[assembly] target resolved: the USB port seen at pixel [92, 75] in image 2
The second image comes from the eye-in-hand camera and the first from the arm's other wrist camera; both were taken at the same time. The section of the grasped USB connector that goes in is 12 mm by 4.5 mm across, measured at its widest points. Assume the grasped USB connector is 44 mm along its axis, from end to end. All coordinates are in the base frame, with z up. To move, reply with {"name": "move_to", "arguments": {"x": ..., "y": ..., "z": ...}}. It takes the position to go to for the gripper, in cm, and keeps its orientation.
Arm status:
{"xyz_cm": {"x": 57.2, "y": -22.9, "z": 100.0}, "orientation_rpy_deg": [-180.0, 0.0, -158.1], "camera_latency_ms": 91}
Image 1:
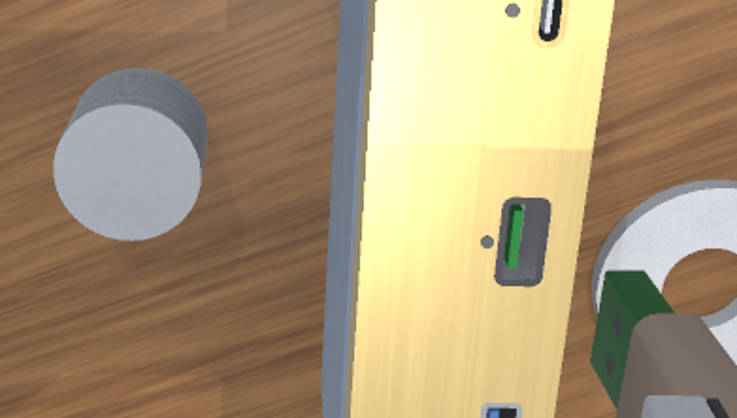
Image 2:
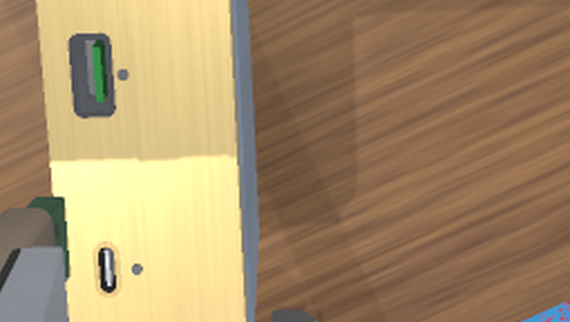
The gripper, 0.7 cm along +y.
{"name": "move_to", "arguments": {"x": 57.2, "y": -22.2, "z": 100.0}}
